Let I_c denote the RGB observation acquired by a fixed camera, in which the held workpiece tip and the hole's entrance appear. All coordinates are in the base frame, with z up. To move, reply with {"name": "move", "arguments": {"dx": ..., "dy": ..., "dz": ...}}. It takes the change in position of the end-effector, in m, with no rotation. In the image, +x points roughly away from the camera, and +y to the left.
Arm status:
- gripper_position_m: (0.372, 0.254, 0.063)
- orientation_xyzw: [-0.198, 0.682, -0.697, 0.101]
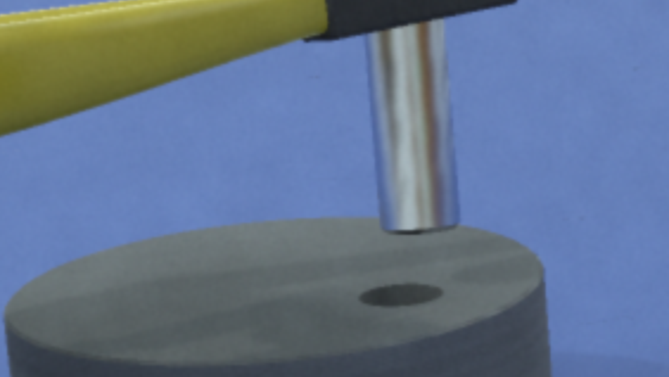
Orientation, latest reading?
[-0.198, 0.682, -0.697, 0.101]
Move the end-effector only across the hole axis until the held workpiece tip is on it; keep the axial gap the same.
{"name": "move", "arguments": {"dx": -0.002, "dy": 0.003, "dz": 0.000}}
